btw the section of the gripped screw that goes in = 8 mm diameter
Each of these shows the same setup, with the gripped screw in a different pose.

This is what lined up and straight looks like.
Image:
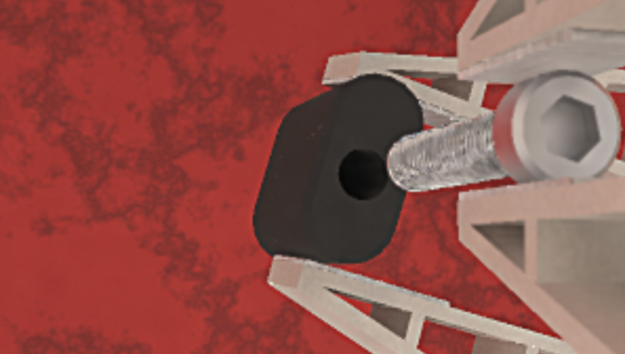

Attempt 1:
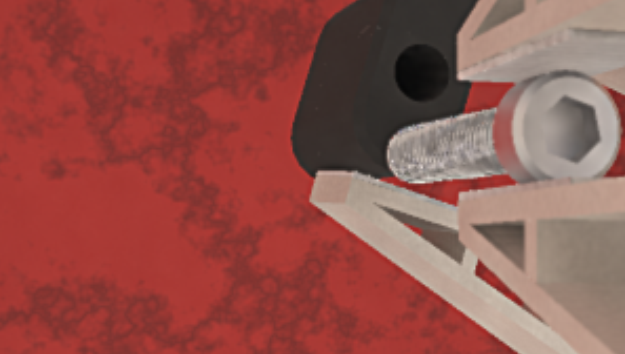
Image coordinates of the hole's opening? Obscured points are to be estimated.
[422, 73]
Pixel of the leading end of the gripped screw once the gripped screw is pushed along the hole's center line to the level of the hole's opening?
[409, 155]
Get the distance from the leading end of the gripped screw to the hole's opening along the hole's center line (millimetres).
1 mm

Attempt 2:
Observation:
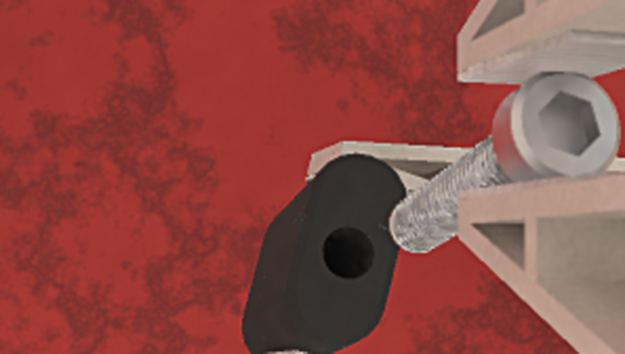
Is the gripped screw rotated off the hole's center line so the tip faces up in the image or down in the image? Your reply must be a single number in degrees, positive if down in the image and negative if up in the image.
0
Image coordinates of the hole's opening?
[348, 253]
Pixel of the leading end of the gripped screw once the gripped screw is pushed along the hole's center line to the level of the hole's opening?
[373, 254]
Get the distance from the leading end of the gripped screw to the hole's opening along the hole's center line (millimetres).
22 mm

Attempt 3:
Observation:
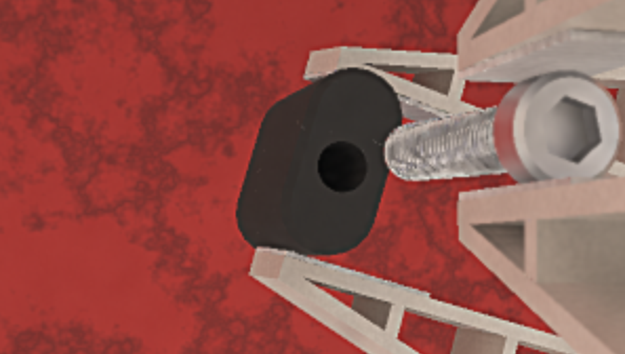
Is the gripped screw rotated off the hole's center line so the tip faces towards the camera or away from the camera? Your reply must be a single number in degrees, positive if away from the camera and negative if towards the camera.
0
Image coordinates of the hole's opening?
[342, 166]
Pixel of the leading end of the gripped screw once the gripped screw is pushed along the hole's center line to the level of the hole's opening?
[353, 166]
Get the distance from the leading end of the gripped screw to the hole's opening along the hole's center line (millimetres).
30 mm

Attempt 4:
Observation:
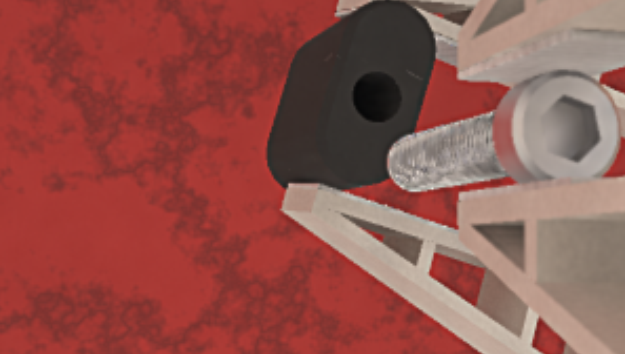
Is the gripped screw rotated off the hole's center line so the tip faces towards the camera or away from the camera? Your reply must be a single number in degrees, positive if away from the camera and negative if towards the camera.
0
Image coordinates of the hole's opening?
[377, 97]
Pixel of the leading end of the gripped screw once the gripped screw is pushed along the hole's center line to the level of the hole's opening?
[358, 175]
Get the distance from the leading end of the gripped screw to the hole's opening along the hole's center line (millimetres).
28 mm

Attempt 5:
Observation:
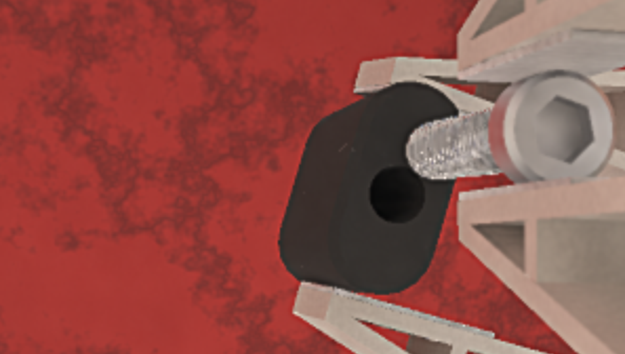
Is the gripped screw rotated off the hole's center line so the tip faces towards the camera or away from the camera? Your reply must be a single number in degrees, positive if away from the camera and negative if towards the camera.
2
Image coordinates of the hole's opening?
[397, 194]
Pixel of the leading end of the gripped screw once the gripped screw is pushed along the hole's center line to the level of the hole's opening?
[428, 152]
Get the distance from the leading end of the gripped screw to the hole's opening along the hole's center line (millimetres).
2 mm
